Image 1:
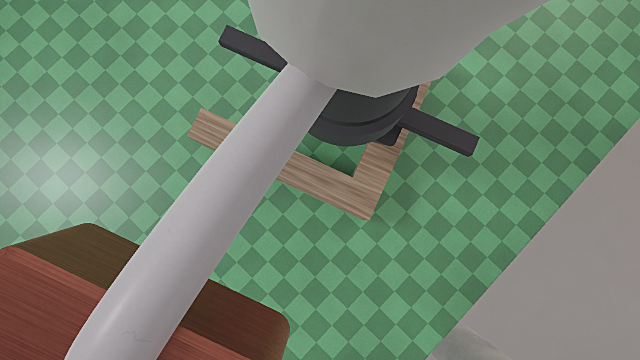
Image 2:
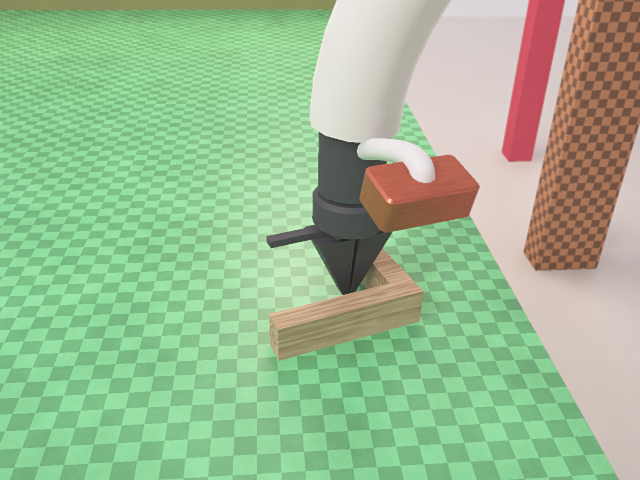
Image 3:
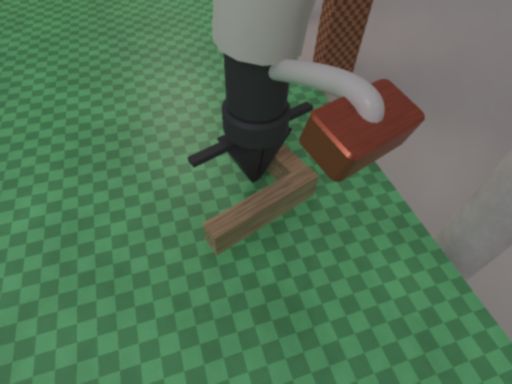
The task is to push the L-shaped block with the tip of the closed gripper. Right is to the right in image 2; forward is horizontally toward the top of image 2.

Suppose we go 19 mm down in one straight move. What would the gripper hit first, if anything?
The table
